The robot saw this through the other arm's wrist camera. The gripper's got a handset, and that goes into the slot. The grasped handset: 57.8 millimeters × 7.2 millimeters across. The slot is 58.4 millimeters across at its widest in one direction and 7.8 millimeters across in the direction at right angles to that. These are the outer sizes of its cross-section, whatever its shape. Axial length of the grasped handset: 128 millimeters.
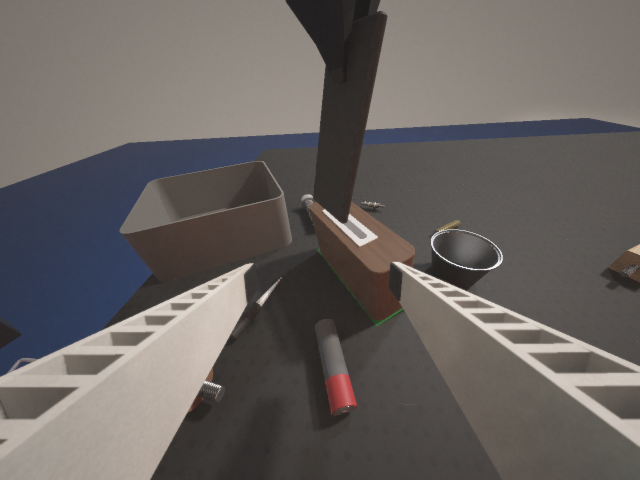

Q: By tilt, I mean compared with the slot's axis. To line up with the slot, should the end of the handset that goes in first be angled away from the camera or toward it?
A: away
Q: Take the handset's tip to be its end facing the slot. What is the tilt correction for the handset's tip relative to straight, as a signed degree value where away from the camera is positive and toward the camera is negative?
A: +10°
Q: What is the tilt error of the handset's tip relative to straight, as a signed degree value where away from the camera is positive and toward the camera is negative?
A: -10°
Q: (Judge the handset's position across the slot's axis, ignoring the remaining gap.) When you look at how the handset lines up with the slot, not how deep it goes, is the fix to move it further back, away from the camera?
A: No
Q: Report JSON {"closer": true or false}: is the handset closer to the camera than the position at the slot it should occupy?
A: {"closer": false}
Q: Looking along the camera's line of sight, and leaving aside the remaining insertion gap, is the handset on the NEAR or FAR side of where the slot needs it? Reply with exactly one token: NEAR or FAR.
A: FAR
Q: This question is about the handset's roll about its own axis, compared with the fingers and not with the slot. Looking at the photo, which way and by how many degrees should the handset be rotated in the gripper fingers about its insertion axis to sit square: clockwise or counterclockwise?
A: counterclockwise, 30°
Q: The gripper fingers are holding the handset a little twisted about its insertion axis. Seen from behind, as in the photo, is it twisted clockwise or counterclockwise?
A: Clockwise
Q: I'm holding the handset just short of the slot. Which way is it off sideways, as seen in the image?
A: Left.
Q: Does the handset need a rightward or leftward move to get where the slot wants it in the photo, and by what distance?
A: Rightward, 15.3 mm
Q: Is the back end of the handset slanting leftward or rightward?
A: It slants rightward.
